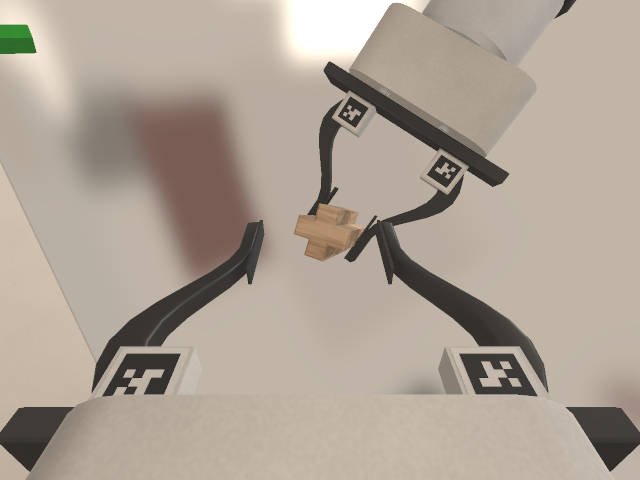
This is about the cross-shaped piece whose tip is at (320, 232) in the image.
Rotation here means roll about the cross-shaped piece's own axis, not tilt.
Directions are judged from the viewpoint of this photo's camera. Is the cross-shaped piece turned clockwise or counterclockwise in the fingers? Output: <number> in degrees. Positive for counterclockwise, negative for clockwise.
18
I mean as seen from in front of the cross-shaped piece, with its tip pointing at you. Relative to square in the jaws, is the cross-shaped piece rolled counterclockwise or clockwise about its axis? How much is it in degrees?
counterclockwise, 18°
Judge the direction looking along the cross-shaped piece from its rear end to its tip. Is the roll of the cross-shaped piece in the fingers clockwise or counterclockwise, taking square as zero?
clockwise
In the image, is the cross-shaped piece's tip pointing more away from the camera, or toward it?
toward
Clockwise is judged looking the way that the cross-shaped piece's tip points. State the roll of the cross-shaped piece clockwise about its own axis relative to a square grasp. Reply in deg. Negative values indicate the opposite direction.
18
